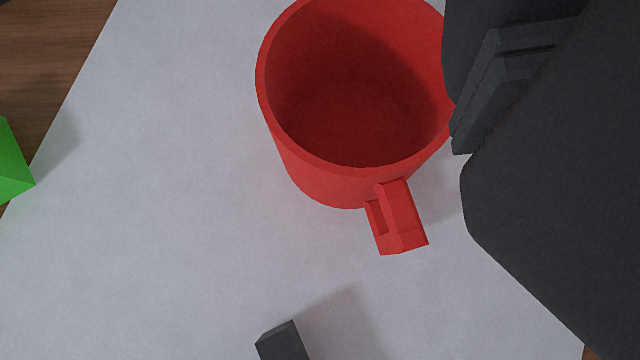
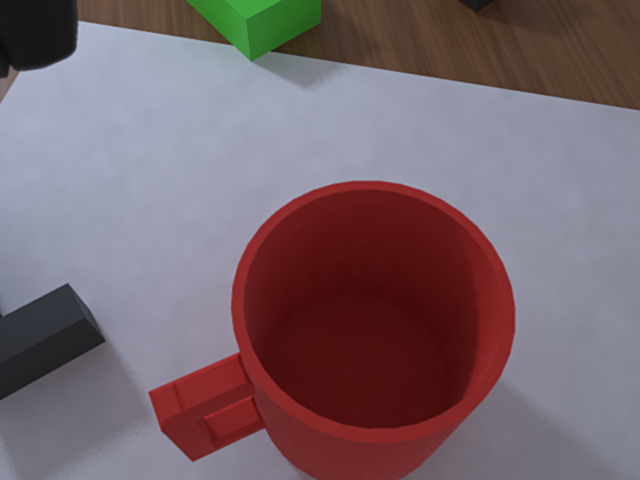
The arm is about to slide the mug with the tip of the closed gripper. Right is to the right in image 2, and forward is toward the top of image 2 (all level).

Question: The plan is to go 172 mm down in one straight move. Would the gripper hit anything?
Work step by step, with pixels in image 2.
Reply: Path of the gripper's tip: (1, 55) to (205, 399)
Height above the table: 185 mm to 14 mm
After 134 mm, a finger hits the mug at (230, 308).
Answer: Yes
